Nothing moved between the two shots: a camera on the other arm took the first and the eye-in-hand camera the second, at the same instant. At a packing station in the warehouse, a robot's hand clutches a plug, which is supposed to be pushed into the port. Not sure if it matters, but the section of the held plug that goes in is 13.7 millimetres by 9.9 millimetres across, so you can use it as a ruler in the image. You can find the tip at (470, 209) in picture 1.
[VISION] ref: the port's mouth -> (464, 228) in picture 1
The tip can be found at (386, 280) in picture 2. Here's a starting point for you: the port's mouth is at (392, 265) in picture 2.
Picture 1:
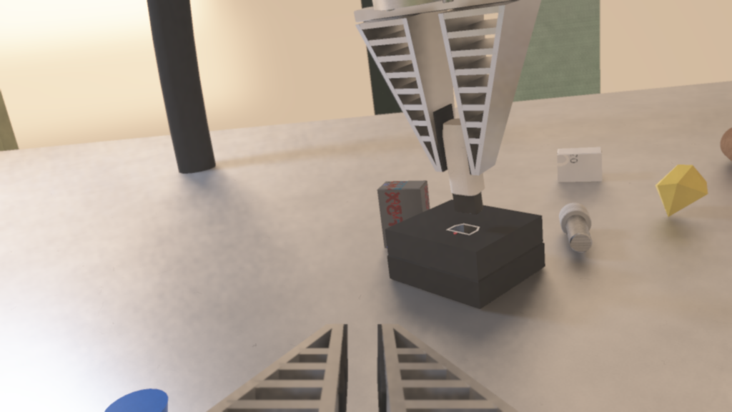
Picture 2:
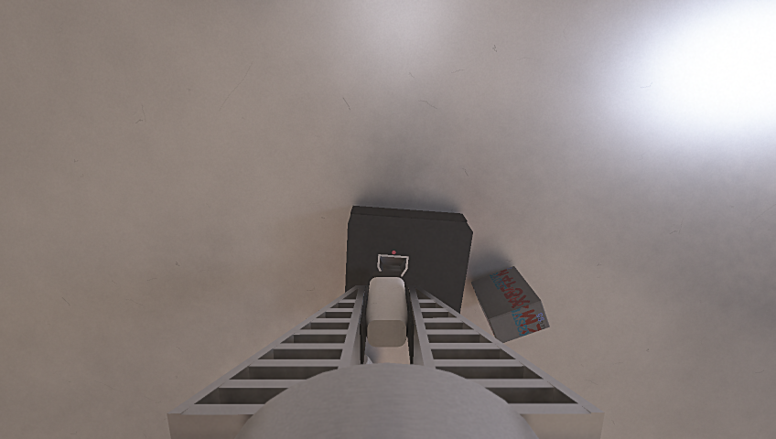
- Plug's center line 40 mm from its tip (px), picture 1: (460, 138)
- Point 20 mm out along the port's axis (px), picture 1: (461, 193)
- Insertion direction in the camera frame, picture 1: [0.12, 0.94, 0.30]
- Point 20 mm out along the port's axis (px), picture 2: (392, 284)
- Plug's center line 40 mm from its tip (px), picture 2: (386, 320)
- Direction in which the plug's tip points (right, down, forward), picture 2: [-0.01, -0.22, 0.98]
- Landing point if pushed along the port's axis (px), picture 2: (387, 270)
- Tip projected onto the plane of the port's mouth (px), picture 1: (472, 227)
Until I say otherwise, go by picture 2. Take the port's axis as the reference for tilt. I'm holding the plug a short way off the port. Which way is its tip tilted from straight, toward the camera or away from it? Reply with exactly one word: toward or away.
away
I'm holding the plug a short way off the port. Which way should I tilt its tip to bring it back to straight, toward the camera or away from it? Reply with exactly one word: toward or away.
toward
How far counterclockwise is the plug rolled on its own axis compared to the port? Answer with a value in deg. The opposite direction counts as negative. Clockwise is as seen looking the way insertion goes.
4.1
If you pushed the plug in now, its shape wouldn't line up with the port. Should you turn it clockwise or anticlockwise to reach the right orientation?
Turn it clockwise.
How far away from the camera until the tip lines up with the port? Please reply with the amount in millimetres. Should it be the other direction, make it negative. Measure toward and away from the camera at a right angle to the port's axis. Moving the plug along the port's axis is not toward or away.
-2.8
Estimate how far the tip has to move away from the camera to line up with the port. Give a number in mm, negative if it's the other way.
-2.8
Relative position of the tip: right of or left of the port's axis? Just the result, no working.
Left
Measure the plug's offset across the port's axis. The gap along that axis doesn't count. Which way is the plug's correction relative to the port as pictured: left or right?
Right
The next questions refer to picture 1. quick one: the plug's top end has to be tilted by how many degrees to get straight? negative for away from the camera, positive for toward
-4.0°
